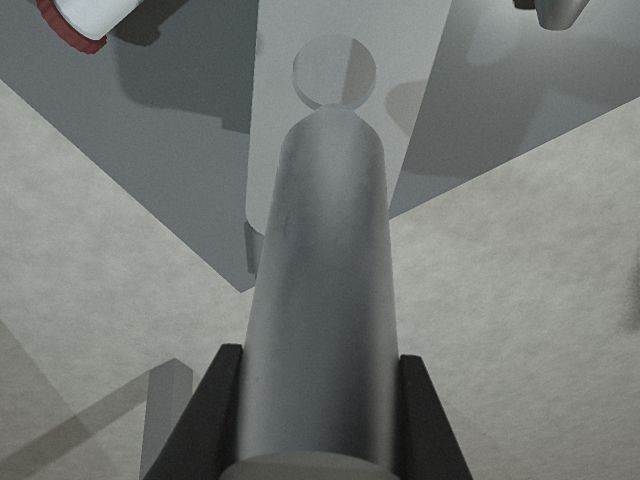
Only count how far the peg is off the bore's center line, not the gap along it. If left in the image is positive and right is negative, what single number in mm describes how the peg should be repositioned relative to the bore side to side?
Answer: +1.1 mm
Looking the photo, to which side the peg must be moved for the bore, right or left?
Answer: Left
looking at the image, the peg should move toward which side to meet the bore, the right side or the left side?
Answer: the left side
